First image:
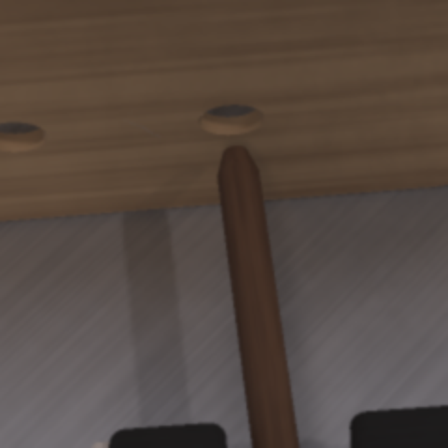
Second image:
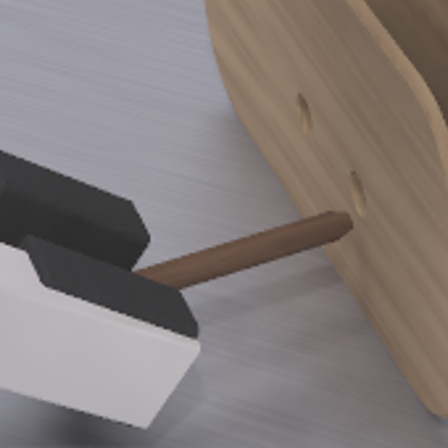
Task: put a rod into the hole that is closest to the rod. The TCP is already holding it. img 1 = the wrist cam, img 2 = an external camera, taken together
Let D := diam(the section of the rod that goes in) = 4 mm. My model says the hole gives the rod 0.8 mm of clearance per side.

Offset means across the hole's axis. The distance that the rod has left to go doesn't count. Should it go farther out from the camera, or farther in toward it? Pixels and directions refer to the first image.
Farther in toward the camera, 3.9 mm.

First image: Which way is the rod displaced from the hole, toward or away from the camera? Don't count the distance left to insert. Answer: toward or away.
away

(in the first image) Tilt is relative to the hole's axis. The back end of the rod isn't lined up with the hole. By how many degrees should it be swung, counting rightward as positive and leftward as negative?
-5°
